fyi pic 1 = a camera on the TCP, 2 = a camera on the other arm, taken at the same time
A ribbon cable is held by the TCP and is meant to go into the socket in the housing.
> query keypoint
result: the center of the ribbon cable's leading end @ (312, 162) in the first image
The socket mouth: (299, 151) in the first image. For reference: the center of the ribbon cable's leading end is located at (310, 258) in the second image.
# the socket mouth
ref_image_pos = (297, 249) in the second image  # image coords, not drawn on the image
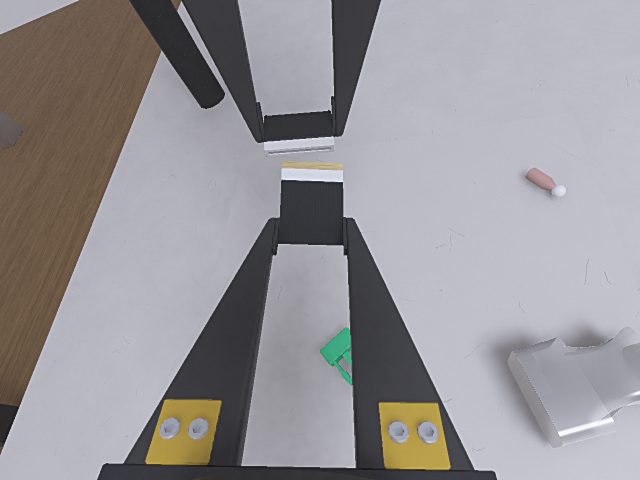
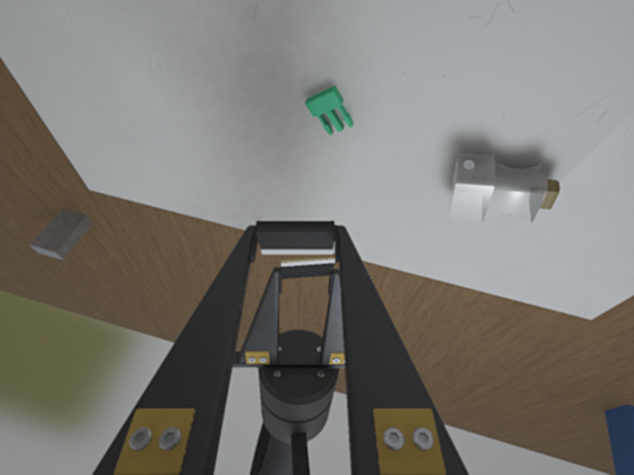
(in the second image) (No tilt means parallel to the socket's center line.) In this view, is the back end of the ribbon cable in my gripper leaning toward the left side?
Yes

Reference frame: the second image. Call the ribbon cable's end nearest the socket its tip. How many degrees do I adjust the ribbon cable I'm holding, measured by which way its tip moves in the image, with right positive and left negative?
-4°

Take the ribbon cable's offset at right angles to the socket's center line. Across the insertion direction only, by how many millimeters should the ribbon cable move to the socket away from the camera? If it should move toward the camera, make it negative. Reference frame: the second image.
+2 mm

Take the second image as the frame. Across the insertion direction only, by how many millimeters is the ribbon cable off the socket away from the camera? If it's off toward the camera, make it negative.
-2 mm

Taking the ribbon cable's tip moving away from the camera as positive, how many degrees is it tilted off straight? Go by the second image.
-10°

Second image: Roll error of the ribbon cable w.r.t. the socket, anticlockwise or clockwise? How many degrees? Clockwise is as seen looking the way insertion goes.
6 degrees clockwise

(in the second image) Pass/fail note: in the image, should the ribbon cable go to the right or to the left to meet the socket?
To the left

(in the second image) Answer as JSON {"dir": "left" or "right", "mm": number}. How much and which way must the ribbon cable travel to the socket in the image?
{"dir": "left", "mm": 6}

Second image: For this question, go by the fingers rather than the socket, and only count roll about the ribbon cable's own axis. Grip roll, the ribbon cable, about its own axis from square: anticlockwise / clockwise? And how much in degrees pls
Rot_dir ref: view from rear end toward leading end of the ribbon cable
6 degrees clockwise
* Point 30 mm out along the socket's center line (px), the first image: (302, 202)
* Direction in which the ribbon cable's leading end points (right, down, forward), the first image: [0.01, -0.96, 0.29]
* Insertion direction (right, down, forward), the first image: [-0.07, -0.90, 0.44]
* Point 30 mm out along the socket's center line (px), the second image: (300, 272)
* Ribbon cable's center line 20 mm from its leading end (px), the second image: (307, 268)
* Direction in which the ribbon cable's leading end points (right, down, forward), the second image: [0.08, -0.33, -0.94]
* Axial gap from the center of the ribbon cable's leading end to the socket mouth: 9 mm
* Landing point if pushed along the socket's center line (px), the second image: (309, 251)
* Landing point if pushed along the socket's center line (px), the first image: (311, 148)

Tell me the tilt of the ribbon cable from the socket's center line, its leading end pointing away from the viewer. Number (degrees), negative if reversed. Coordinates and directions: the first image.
-9

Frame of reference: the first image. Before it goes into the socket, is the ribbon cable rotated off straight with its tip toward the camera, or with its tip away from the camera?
It's rotated with its tip toward the camera.
